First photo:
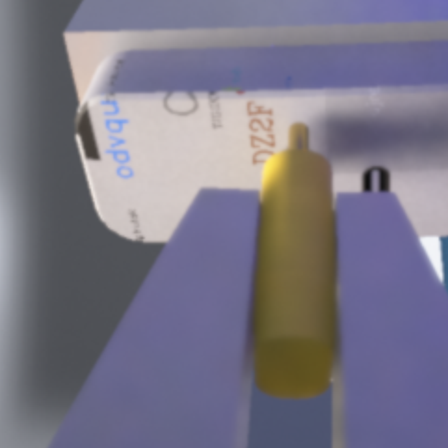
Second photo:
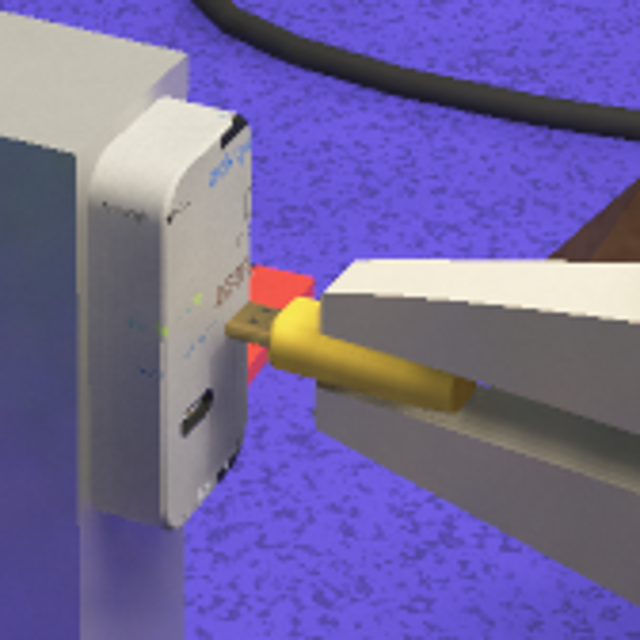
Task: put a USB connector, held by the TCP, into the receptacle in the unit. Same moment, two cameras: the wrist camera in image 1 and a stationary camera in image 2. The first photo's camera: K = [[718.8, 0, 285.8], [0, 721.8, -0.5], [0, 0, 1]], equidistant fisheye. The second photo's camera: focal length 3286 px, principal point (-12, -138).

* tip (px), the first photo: (298, 147)
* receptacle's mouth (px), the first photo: (375, 193)
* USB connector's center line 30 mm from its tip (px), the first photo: (293, 346)
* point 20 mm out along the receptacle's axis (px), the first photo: (386, 311)
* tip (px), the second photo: (237, 318)
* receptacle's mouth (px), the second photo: (196, 412)
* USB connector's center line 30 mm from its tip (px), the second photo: (446, 375)
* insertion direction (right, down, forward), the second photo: [-0.87, -0.18, 0.46]
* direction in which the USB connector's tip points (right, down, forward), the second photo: [-0.87, -0.18, 0.45]
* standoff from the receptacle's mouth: 1.3 mm
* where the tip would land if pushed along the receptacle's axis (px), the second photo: (227, 315)
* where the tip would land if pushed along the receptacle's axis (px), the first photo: (298, 141)
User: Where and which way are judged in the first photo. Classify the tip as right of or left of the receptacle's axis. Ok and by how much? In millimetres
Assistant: left, 9.7 mm
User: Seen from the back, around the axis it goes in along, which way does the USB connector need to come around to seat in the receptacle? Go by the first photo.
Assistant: Counterclockwise
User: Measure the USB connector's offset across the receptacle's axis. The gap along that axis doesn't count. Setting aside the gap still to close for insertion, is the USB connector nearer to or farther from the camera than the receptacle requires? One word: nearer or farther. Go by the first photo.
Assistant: nearer
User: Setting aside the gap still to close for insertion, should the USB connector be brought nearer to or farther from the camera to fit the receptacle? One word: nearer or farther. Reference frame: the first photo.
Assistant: farther
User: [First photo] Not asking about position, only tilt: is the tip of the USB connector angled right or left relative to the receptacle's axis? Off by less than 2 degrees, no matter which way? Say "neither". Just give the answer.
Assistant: neither
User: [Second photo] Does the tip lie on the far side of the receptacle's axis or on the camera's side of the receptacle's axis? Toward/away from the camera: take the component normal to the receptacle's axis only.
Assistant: far side
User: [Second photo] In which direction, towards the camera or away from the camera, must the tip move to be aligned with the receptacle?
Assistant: towards
